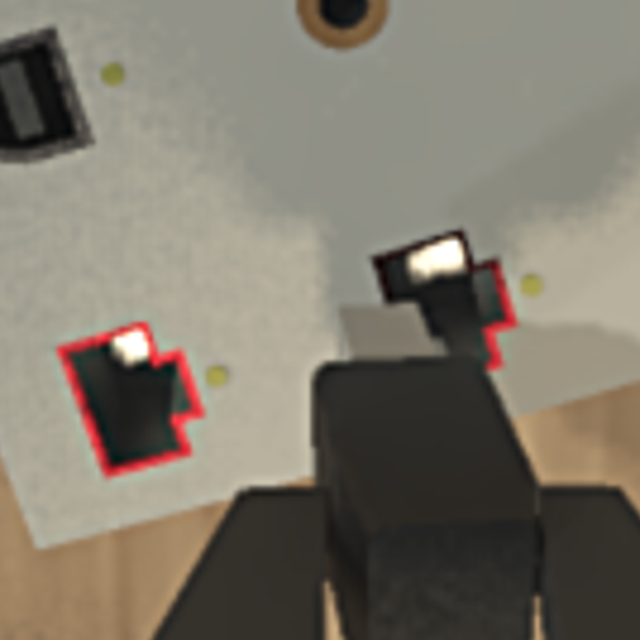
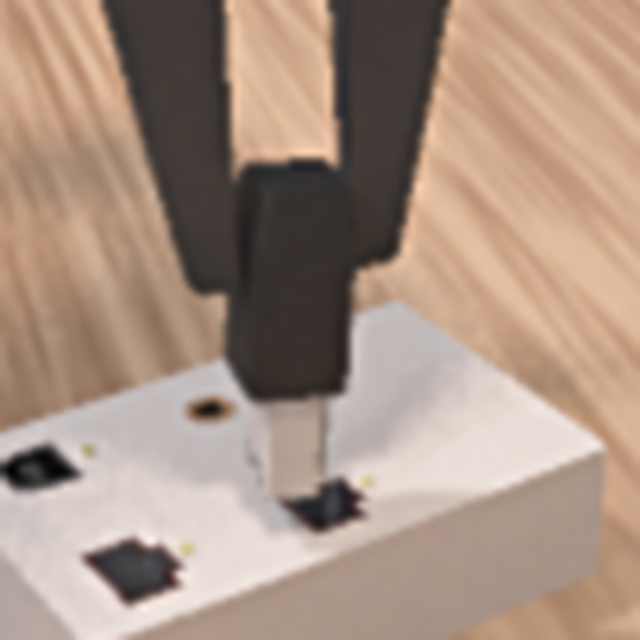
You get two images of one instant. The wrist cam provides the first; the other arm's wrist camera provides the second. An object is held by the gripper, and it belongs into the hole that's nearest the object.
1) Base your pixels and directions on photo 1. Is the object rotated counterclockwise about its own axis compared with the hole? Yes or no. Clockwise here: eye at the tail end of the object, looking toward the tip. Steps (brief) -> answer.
Across its tip, its midline runs from [323, 371] to [427, 367]
Matched to the hole, that would run from [326, 385] to [425, 353]
So it's rolled about 17° clockwise
Answer: no
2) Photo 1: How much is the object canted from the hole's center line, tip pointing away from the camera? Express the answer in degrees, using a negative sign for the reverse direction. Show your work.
Tip at [375, 369]
30 mm back along its center line: [425, 518]
If it were straight, that would be at [391, 533]
The difference has a component of 9.8 px closer to the camera
At about 12.31 px/mm, that's 9.8 / 12.31 = 0.8 mm
Its tail end leans asin(0.8 / 30) = 2° that way, so its tip points farther from the camera
Answer: 2
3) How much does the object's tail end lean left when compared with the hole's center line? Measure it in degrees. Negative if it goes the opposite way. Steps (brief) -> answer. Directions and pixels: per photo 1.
Tip at [375, 369]
30 mm back along its center line: [425, 518]
If it were straight, that would be at [391, 533]
The difference has a component of 35.6 px right
At about 13.85 px/mm, that's 35.6 / 13.85 = 2.6 mm
Its tail end leans asin(2.6 / 30) = 5° that way, so its tip points left
Answer: -5
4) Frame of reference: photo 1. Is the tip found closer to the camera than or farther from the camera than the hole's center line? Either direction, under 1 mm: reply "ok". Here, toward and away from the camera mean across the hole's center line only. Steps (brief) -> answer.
Photo 1: tip at [375, 369], hole at [437, 312]
Photo 2: tip at [279, 476], hole at [316, 502]
Let g be the gap along the axis, d the offset away from photo 1's camera, and s the offset to the right in photo 1
s ≈ -5.9 mm
In photo 1 it looks 3.9 mm out along the axis: 0.38 g + 0.93 d + 0.04 s = 3.9
In photo 2 it looks 3.5 mm out along the axis: 0.82 g - 0.52 d + 0.22 s = 3.5
Solving: g = 6.9 mm, d = 1.6 mm
Answer: farther
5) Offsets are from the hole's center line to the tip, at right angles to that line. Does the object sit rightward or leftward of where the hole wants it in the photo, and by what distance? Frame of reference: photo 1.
Leftward, 5.9 mm
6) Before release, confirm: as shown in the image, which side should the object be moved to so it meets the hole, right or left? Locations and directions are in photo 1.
Right
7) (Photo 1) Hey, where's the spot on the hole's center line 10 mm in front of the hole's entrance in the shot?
[445, 357]
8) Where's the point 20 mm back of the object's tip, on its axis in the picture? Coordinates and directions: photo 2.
[286, 342]
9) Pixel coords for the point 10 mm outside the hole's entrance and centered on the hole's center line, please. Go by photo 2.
[315, 440]
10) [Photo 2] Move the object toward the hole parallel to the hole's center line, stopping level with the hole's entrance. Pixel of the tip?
[280, 518]
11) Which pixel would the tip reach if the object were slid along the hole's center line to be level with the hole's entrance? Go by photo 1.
[372, 338]
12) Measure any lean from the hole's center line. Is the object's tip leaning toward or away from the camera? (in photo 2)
It's leaning toward the camera.
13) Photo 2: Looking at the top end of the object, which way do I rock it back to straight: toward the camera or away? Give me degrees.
Toward the camera, 3°
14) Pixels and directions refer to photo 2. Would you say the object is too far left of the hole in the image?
Yes
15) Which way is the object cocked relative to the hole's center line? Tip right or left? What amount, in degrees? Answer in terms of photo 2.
4 deg left
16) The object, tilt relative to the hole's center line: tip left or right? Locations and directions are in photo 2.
left
